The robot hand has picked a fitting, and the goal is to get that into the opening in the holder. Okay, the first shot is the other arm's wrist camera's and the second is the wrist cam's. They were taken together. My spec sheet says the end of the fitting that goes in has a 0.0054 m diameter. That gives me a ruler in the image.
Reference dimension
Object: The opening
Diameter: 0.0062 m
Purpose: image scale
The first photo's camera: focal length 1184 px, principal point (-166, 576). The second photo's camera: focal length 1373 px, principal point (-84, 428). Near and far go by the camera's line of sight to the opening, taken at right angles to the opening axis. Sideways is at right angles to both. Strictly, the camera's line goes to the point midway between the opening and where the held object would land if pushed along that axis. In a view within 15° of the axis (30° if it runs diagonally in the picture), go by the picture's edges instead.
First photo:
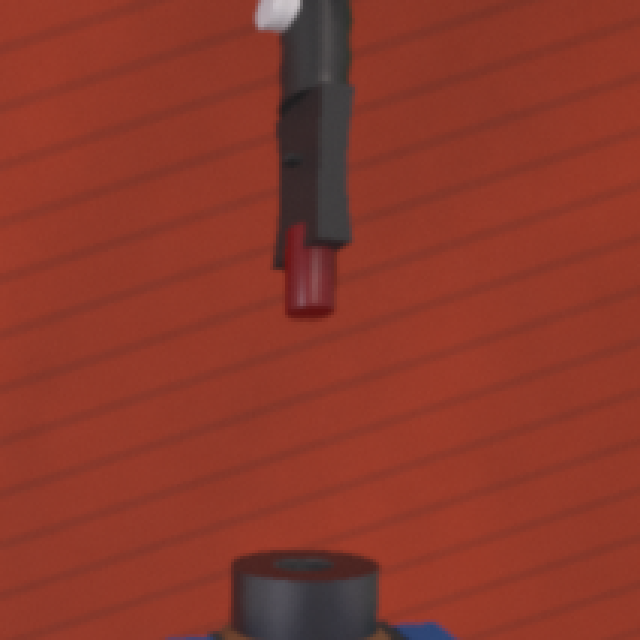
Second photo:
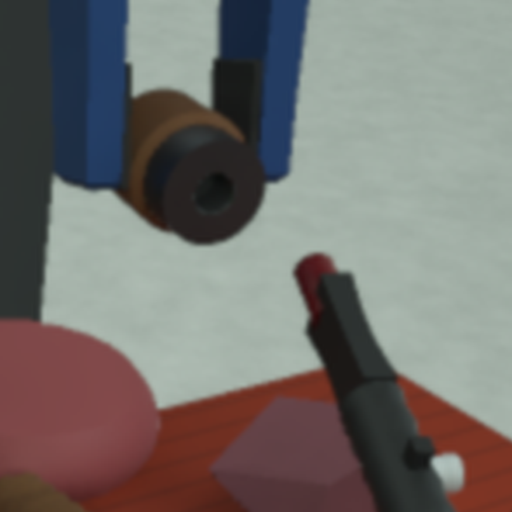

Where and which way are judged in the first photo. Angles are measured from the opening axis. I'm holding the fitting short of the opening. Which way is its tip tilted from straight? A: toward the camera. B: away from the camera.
A
